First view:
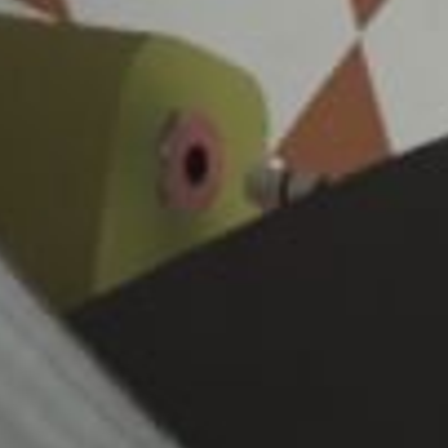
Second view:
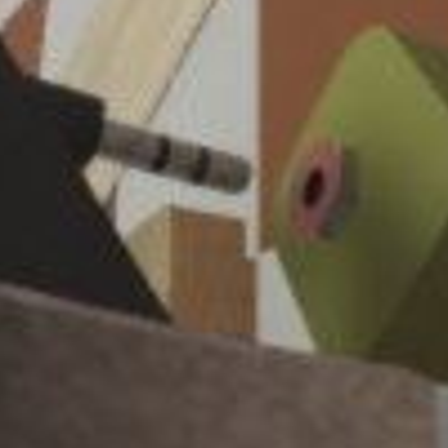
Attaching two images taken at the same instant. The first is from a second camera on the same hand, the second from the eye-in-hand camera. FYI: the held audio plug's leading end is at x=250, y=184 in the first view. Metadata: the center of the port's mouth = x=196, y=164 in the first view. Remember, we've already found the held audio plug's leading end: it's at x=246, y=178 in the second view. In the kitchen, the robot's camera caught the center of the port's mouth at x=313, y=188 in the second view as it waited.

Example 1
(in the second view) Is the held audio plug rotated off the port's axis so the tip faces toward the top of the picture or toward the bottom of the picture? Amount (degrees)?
0°

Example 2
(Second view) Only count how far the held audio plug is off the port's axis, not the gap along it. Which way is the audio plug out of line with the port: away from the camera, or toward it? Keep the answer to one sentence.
It is out of line toward the camera.
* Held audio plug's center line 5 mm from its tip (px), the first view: x=296, y=191
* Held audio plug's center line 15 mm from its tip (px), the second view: x=79, y=131
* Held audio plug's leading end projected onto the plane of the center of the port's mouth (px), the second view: x=315, y=195
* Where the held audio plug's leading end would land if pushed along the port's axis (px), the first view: x=193, y=174

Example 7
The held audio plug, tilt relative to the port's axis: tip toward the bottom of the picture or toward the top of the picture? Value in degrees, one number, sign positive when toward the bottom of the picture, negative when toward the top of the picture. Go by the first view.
0
